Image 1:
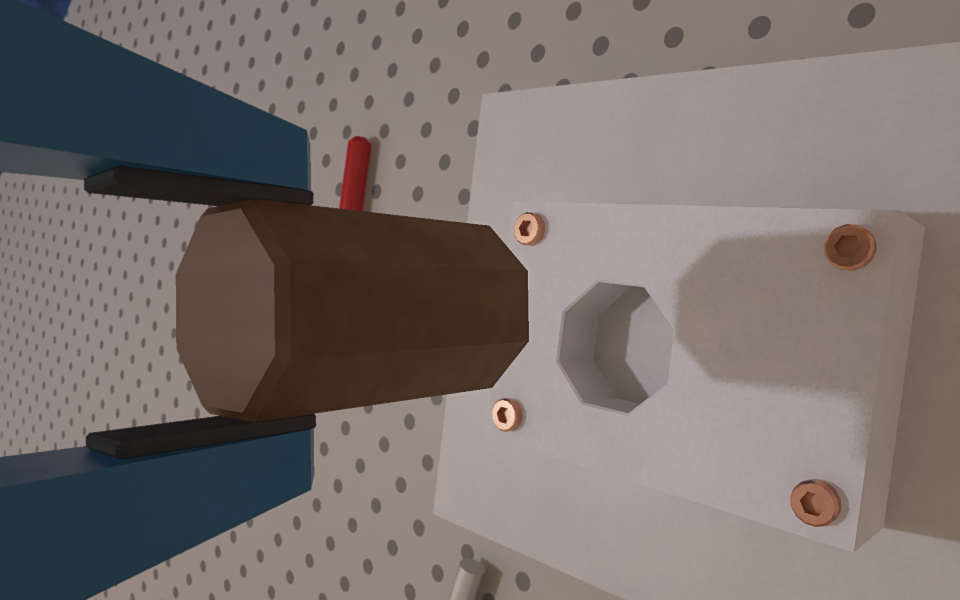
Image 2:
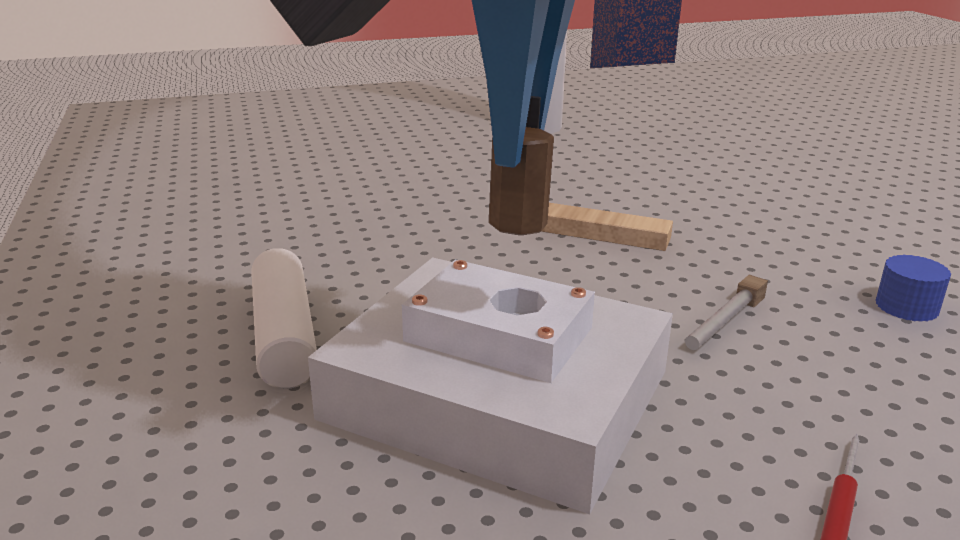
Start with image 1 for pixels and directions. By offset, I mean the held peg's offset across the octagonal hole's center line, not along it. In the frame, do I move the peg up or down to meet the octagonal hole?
down
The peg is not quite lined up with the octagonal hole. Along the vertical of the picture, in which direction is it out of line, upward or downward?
Upward
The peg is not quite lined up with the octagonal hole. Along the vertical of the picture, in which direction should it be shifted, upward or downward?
Downward
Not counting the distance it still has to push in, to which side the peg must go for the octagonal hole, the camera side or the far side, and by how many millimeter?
To the camera side, 0.6 mm.
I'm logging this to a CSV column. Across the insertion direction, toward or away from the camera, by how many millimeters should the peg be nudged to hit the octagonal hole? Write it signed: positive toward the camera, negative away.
0.6
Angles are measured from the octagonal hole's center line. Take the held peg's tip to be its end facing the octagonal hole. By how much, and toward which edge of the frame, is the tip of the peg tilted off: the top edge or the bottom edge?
3° toward the top edge
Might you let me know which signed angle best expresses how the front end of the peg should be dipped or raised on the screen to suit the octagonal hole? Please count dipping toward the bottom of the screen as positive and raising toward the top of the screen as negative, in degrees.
+3°
